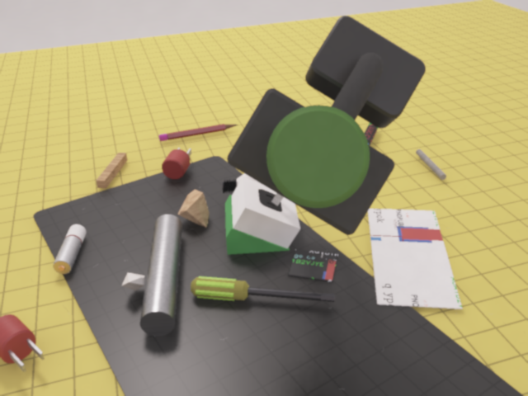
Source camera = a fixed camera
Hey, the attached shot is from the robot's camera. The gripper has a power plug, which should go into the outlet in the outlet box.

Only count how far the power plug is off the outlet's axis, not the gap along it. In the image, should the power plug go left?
Yes
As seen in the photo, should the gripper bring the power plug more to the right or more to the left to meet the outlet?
It should bring it more to the left.
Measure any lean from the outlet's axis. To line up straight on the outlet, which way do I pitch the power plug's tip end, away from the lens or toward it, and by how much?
Away from the lens, 6°
